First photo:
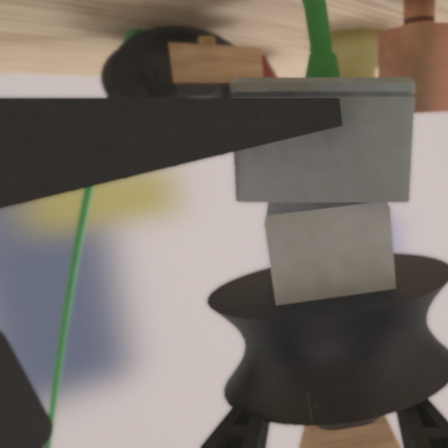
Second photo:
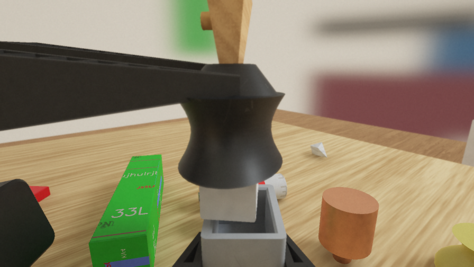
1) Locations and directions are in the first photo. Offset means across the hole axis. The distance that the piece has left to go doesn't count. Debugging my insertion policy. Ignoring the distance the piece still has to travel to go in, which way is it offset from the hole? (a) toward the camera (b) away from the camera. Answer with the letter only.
a
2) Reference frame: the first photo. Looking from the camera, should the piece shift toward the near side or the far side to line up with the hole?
Far side
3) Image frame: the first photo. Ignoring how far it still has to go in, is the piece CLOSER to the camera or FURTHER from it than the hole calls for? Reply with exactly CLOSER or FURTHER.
CLOSER
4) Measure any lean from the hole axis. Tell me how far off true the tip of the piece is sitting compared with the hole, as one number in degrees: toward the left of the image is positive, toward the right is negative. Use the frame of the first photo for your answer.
6.2°
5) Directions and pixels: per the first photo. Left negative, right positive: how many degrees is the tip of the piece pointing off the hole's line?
-6.2°
